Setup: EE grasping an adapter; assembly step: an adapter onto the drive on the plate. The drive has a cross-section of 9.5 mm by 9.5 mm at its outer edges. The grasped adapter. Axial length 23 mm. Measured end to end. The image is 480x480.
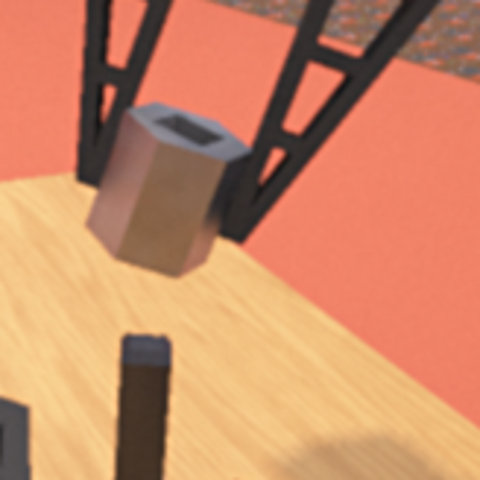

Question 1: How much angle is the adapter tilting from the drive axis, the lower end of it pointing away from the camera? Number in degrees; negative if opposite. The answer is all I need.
0
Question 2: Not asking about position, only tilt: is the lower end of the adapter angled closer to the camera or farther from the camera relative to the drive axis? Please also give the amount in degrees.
0°
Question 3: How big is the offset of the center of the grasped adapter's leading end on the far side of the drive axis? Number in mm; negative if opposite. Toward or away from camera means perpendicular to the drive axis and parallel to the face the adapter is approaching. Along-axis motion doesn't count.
1.6
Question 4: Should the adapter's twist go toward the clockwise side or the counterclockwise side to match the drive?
counterclockwise
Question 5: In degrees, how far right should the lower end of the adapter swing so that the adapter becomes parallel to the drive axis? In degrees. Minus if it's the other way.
16
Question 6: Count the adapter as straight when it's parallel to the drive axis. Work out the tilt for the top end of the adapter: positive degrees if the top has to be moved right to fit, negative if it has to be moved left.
-16°
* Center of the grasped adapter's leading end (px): [145, 245]
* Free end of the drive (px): [146, 342]
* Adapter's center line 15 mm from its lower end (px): [174, 170]
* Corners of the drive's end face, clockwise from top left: [125, 330], [168, 332], [168, 354], [124, 351]
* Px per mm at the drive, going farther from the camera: 2.8
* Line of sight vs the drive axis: 60°
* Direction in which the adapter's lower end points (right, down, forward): [-0.30, 0.87, 0.39]
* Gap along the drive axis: 18.4 mm
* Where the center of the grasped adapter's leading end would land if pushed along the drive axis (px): [140, 337]
